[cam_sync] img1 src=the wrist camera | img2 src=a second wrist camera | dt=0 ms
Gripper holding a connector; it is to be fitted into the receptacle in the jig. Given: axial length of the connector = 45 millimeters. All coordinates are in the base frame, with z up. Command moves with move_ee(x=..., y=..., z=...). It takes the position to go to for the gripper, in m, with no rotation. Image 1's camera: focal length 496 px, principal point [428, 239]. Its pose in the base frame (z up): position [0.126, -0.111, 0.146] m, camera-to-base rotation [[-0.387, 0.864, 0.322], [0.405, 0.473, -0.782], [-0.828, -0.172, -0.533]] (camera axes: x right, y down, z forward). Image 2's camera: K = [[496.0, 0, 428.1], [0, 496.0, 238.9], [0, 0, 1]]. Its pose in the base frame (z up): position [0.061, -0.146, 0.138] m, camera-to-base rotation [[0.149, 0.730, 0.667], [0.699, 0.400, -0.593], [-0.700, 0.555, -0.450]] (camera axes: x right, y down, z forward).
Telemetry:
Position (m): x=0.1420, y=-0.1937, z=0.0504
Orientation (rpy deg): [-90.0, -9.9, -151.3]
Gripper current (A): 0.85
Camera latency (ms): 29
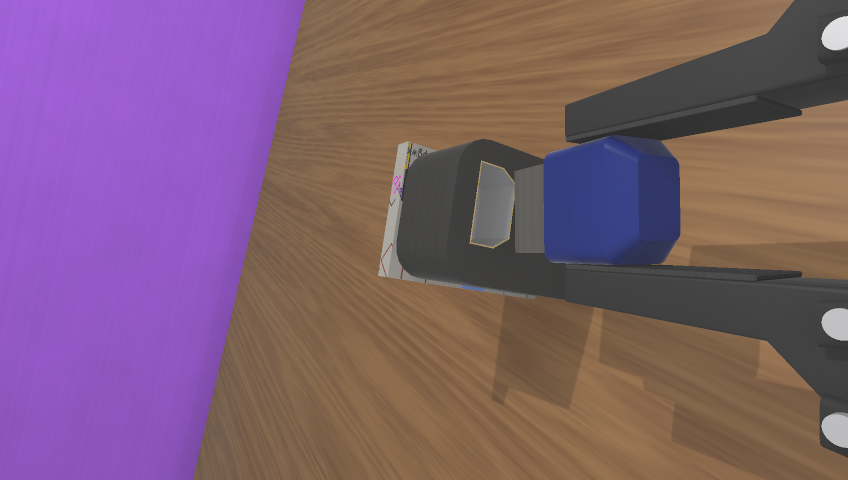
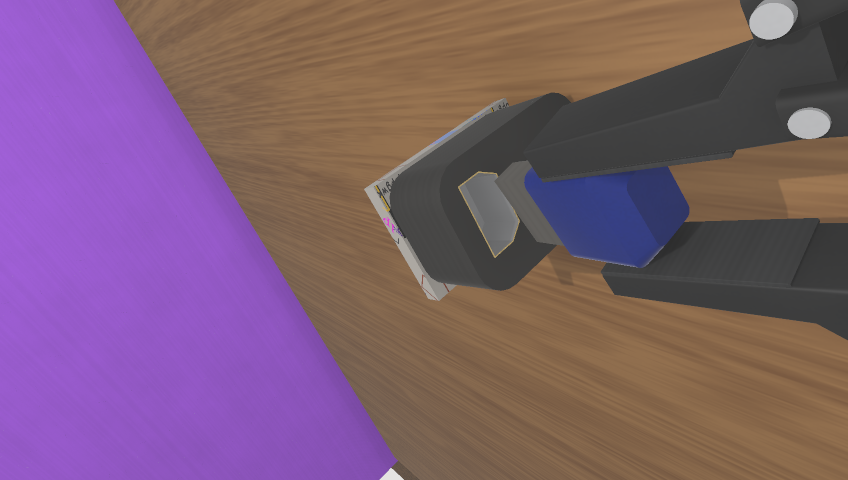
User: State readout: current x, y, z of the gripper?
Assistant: x=0.1420, y=-0.1937, z=0.0504

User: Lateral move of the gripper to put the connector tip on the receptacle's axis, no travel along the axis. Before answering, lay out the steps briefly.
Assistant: Now at x=0.1420, y=-0.1937, z=0.0504
Move by x=-0.0005, y=-0.0003, z=0.0075
x: 0.1420 - 0.0005 = 0.1415
y: -0.1937 - 0.0003 = -0.1940
z: 0.0504 + 0.0075 = 0.0579
So: move_ee(x=0.1415, y=-0.1940, z=0.0579)

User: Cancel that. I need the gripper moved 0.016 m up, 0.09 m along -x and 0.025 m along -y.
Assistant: move_ee(x=0.0520, y=-0.2187, z=0.0664)

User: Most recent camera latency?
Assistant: 29 ms
